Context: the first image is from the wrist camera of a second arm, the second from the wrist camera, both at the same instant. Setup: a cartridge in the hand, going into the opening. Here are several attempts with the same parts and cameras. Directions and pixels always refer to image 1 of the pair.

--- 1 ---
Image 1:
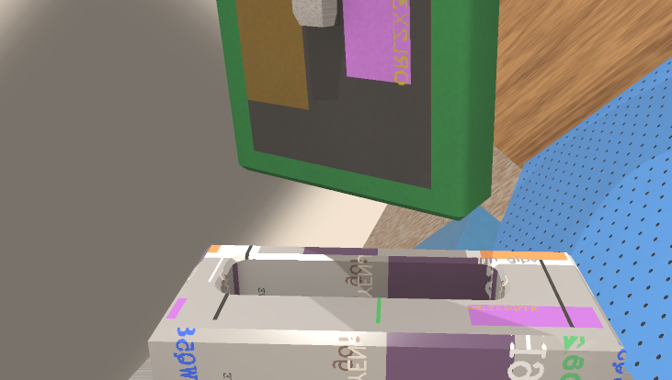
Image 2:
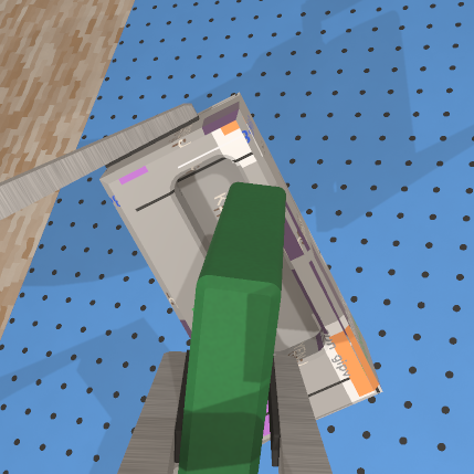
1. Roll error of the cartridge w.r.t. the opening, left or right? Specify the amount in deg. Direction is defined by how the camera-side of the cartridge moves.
32.8 degrees left
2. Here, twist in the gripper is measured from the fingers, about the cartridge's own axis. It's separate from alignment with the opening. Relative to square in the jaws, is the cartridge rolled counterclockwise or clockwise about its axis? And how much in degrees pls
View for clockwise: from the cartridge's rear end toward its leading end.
4.2 degrees clockwise
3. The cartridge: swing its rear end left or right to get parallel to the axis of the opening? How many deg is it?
2.9 degrees right
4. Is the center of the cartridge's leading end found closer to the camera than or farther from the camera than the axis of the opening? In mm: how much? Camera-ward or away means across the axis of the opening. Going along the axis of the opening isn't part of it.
1 mm closer
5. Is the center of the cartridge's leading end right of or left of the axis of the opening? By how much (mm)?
2 mm left
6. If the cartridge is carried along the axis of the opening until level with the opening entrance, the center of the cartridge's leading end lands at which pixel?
(355, 277)

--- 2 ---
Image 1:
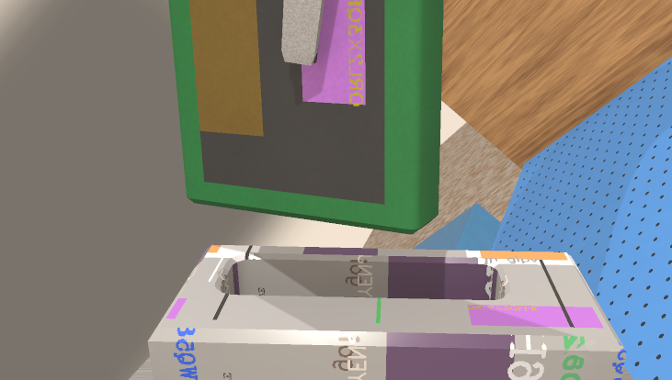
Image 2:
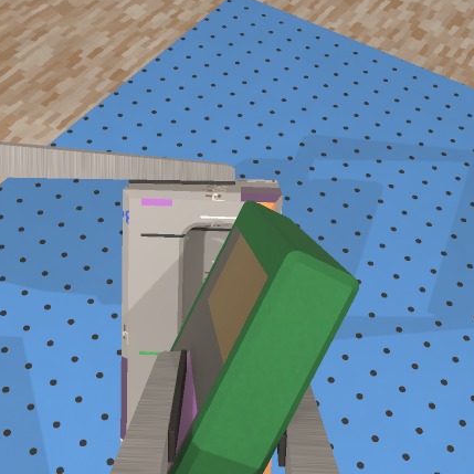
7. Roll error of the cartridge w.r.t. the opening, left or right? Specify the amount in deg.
24.8 degrees left
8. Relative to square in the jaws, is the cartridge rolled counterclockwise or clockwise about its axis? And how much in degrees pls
24.7 degrees clockwise
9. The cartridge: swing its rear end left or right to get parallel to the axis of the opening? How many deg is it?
0.5 degrees right
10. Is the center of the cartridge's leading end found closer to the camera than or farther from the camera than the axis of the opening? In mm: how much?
2 mm farther
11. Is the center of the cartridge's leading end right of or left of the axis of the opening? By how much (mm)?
11 mm left
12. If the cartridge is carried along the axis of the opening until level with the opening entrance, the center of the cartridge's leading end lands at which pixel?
(308, 272)

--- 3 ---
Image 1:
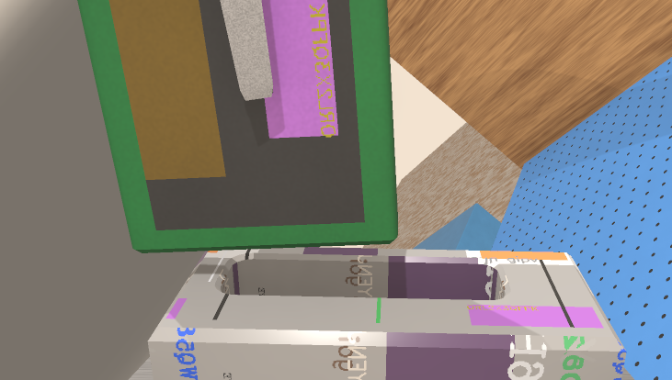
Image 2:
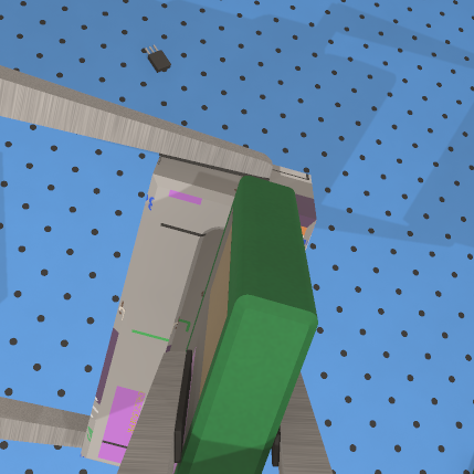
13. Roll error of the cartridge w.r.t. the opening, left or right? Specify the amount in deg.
0.7 degrees left
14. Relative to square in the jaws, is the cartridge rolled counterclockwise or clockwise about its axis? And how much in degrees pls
15.0 degrees clockwise
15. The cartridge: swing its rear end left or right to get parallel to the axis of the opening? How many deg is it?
4.0 degrees right
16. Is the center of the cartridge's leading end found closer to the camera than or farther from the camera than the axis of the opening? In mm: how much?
3 mm farther
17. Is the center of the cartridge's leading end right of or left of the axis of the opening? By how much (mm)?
18 mm left
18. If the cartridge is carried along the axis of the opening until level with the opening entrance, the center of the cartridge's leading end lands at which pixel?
(271, 271)
